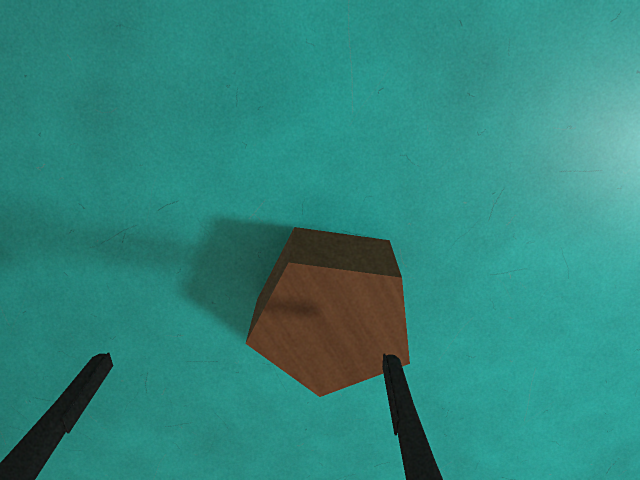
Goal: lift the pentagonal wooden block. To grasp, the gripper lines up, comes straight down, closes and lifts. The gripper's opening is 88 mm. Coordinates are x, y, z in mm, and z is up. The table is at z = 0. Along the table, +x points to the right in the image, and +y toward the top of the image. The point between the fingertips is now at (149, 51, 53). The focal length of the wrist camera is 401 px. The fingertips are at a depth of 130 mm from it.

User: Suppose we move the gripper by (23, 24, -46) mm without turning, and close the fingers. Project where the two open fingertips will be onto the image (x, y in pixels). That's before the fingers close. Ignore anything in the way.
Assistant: (209, 233) and (428, 233)

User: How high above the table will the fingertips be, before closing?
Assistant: 7 mm

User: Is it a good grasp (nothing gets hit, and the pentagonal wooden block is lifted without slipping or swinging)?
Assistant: No

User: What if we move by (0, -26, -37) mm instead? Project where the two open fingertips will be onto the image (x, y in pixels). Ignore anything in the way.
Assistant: (165, 345) and (367, 346)

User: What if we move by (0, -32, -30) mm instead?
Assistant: (162, 366) and (368, 367)
